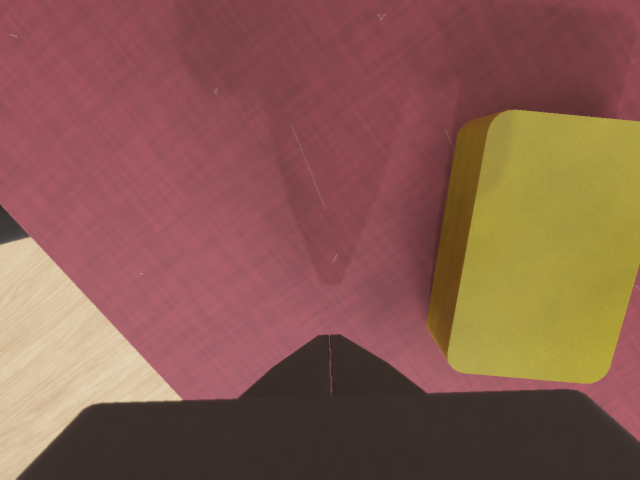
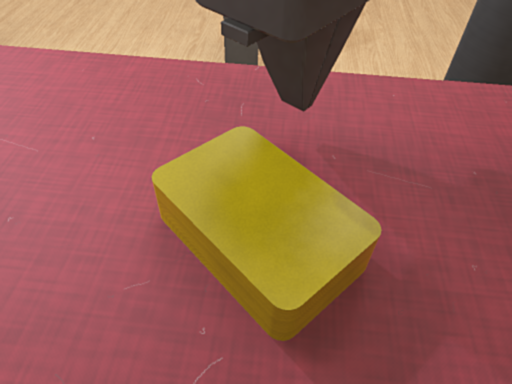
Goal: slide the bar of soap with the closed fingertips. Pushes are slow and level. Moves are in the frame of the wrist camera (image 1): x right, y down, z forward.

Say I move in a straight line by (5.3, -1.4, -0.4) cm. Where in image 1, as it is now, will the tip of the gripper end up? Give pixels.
(482, 315)

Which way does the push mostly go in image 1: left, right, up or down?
right

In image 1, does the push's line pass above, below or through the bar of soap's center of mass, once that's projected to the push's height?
Below it

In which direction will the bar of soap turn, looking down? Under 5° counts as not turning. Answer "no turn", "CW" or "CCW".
CCW
